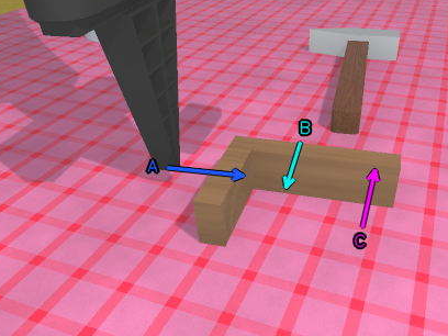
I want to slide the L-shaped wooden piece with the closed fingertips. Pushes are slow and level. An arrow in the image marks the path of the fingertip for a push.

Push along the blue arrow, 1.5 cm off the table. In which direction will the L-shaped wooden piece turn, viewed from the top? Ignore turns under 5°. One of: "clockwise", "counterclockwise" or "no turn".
no turn
